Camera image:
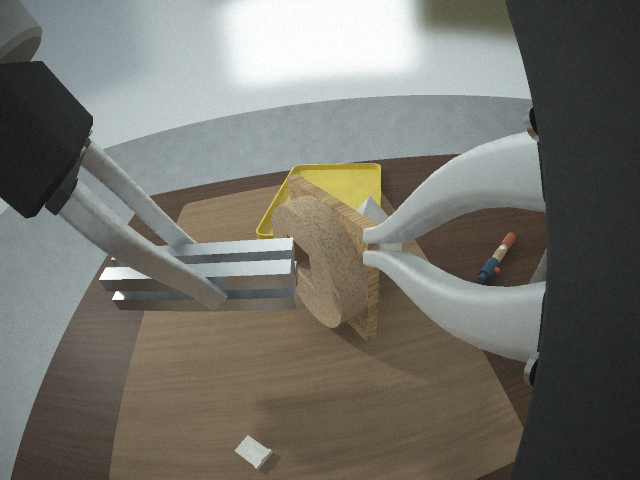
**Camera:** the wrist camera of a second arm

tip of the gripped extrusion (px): [294, 273]
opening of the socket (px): [299, 261]
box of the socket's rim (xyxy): [287, 235, 312, 287]
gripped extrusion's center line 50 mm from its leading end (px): [214, 276]
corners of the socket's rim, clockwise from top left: [287, 235], [307, 255], [312, 287], [293, 266]
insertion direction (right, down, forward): [0.84, -0.39, 0.38]
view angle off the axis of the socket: 72°
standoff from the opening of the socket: 20 mm
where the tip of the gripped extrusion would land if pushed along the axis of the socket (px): [323, 259]
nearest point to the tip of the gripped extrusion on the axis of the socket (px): [276, 272]
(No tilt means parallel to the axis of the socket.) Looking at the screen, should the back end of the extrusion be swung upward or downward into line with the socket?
downward
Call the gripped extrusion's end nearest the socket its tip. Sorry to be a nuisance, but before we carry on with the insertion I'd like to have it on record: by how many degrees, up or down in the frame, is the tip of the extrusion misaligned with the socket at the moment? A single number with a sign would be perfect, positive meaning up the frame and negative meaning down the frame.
-23°
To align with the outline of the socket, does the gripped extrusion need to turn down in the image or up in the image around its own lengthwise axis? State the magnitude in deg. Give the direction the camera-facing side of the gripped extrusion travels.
up, 4°
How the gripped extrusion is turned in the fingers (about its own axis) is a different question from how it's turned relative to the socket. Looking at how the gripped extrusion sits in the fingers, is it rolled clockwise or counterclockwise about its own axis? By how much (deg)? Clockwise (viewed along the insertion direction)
0°
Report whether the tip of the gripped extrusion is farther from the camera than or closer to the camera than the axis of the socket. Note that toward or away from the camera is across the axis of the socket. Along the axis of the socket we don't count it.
closer
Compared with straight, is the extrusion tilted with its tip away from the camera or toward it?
It's tilted with its tip toward the camera.
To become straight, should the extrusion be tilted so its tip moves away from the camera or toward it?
It should be tilted so its tip moves away from the camera.
